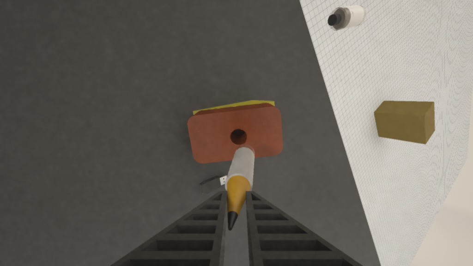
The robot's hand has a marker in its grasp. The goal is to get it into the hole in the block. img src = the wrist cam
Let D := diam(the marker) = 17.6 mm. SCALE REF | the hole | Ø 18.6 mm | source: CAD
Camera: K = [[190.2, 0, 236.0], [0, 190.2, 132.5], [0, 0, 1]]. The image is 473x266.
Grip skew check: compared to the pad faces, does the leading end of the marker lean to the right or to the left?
Right
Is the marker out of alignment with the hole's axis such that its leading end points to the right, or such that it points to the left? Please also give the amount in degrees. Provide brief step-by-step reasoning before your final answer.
Leading end at [245, 152]
50 mm back along its center line: [239, 180]
If it were straight, that would be at [248, 180]
The difference has a component of 8.9 px to the left
At about 1.5 px/mm, that's 8.9 / 1.5 = 5.9 mm
Its back end leans asin(5.9 / 50) = 7° that way, so its leading end points to the right
Final answer: Right, 7°
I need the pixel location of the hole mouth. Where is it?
[238, 137]
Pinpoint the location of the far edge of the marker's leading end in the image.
[245, 160]
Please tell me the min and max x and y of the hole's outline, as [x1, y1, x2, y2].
[230, 129, 246, 145]
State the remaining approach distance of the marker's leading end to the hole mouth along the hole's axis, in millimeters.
Hard to tell from this far: probably 28 to 51 mm. A closer look would help.
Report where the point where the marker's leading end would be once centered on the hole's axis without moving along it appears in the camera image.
[239, 150]
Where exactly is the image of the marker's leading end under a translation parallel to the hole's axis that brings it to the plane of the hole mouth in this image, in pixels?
[243, 139]
